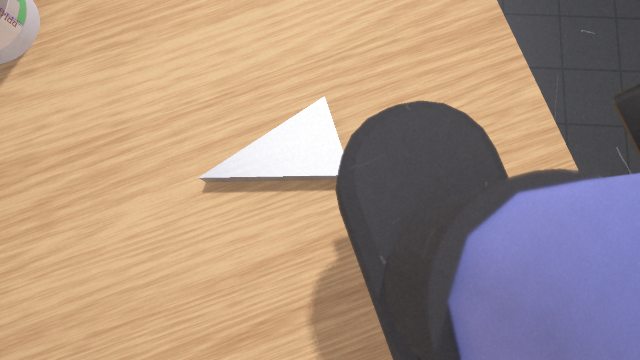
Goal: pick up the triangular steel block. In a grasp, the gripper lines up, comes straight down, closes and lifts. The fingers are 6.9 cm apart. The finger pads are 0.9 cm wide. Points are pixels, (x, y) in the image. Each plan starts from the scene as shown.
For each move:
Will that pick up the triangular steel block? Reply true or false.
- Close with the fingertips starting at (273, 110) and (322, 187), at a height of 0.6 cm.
true
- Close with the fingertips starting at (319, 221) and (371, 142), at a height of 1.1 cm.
false
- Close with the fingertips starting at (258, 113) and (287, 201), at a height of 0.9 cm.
true
